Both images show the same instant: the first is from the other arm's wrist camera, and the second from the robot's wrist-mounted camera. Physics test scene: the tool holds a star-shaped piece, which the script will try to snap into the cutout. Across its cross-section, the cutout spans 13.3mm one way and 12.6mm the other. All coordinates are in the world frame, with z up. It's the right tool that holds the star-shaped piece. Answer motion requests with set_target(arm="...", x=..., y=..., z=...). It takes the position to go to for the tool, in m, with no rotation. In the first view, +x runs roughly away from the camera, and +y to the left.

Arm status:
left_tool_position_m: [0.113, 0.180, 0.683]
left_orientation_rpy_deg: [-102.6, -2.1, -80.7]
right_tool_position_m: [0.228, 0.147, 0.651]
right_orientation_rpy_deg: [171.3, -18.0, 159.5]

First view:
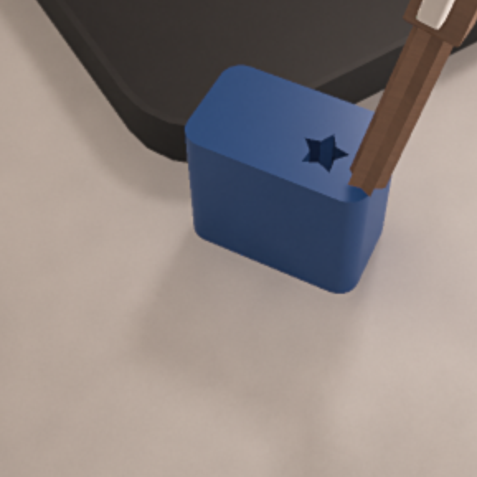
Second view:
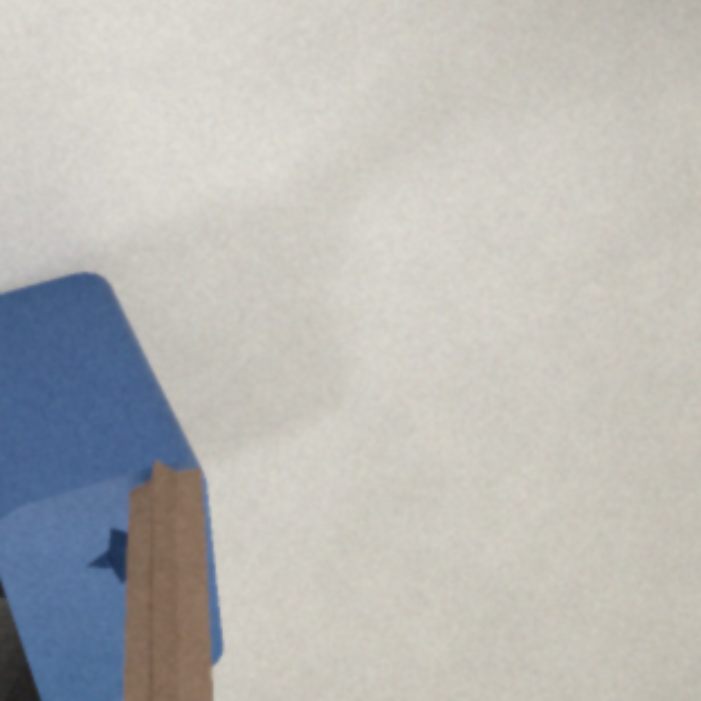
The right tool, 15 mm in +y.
set_target(arm="right", x=0.228, y=0.162, z=0.651)
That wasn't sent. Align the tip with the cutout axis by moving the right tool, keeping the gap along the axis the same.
set_target(arm="right", x=0.239, y=0.158, z=0.651)
